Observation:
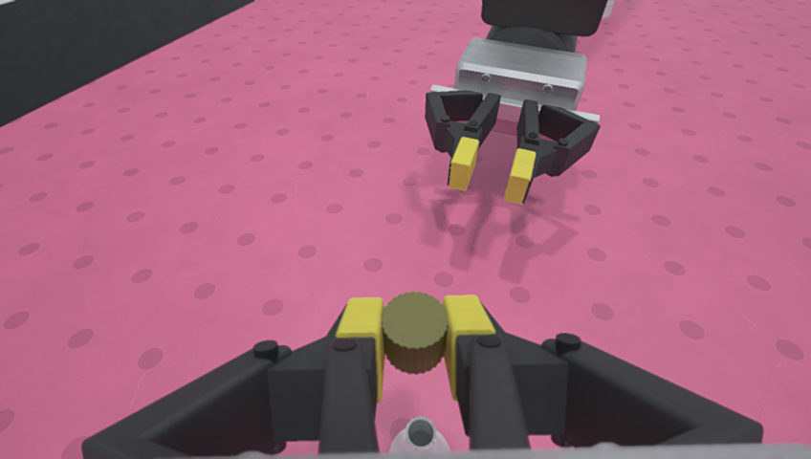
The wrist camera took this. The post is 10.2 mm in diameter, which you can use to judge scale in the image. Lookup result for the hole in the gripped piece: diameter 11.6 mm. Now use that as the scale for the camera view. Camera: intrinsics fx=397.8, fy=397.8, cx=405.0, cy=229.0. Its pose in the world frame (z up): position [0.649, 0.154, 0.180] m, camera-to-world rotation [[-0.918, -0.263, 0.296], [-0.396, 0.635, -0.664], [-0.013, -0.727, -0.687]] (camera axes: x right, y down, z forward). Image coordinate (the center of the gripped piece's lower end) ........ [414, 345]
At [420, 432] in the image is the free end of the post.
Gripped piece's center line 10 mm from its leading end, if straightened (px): [414, 323]
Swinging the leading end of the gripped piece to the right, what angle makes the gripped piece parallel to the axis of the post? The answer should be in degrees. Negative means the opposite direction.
0
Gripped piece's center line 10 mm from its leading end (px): [414, 323]
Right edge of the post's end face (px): [436, 433]
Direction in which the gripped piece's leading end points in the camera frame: [0.01, 0.73, 0.69]
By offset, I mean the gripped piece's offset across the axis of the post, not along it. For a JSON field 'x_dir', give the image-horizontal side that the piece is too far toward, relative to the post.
left
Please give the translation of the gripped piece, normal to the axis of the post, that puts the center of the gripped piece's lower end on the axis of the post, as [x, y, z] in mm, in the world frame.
[-4.2, 4.6, 0.0]
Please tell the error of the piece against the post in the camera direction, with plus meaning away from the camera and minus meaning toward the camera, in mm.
+5.8 mm
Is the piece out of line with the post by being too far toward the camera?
No
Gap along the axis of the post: 4.33 cm
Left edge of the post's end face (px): [405, 432]
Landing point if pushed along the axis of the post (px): [414, 414]
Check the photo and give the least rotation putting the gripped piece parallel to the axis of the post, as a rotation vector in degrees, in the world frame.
[0, 0, 0]
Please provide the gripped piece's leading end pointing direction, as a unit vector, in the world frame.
[0.00, 0.00, -1.00]
